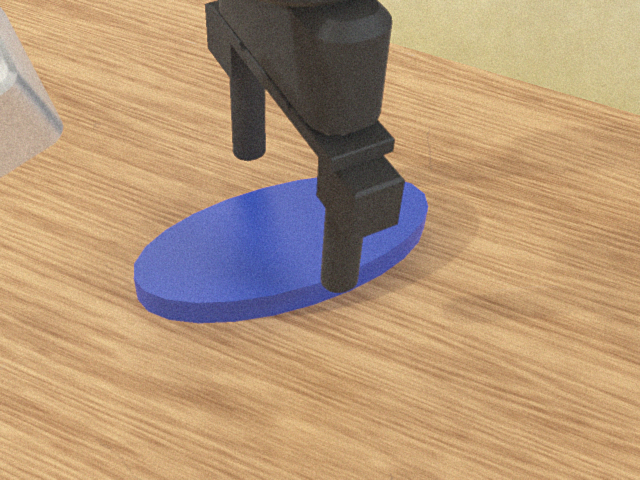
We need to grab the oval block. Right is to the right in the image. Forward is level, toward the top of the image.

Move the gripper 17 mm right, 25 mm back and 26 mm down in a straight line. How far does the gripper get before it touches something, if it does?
About 18 mm
